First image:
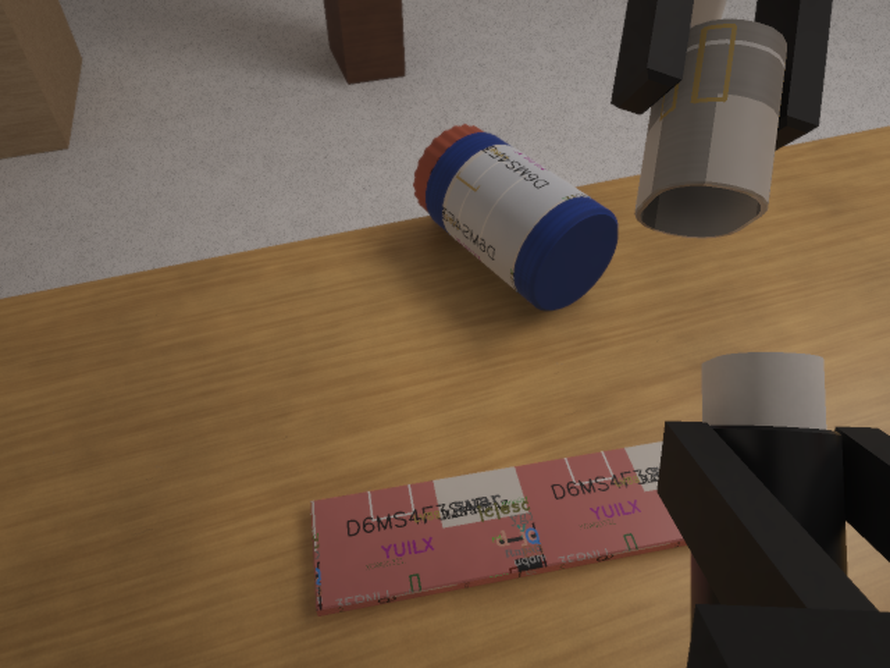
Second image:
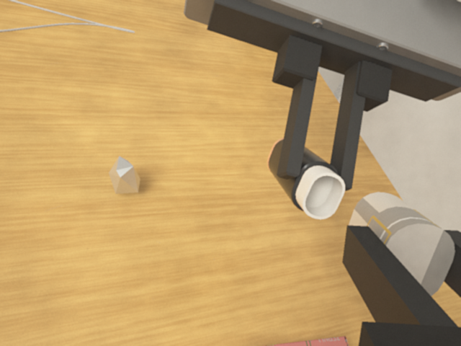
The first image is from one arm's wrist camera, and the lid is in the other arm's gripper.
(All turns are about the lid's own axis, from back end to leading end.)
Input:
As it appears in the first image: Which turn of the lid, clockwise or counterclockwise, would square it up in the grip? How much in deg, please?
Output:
11 degrees clockwise
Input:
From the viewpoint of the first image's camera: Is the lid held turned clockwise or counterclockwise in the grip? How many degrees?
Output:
11 degrees counterclockwise
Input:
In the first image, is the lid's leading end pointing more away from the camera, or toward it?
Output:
toward
